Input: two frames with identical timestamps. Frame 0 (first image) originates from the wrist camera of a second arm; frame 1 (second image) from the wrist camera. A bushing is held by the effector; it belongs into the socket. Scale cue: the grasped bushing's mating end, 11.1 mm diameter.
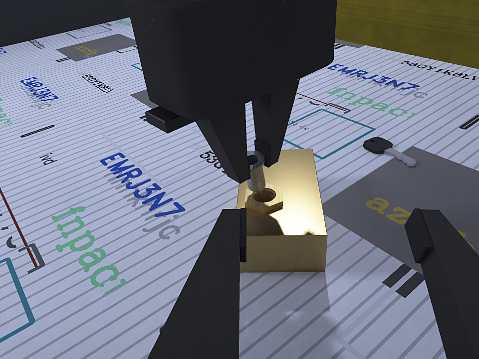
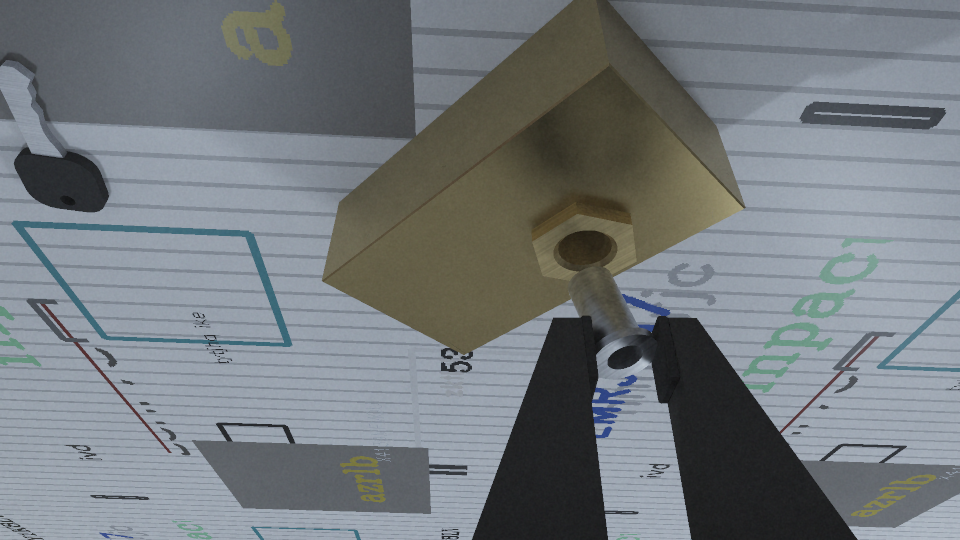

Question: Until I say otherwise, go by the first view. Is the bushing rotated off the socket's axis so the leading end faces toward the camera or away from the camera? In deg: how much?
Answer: Away, 14°

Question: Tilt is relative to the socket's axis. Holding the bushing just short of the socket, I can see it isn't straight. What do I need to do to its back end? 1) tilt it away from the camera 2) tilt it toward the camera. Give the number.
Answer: 1

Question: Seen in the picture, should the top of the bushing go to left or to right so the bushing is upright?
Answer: right

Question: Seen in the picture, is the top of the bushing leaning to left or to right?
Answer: left

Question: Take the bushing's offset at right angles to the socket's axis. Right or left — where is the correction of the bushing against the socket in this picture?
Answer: Right

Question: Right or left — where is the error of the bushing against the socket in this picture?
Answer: Left

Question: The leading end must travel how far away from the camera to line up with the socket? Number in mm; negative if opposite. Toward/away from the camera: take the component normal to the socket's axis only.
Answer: -2.8
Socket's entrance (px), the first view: x=263, y=194
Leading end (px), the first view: x=256, y=185
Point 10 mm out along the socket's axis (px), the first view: x=263, y=181
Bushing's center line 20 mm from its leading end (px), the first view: x=252, y=163
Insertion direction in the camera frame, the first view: [0.08, 0.81, 0.57]
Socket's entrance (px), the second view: x=585, y=251
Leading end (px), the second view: x=589, y=283
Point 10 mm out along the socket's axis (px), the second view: x=589, y=284
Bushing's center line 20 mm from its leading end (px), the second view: x=620, y=347
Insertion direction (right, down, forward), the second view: [0.01, -0.78, 0.63]
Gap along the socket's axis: 5.9 mm
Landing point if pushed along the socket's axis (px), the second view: x=587, y=264
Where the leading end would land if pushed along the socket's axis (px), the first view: x=257, y=192
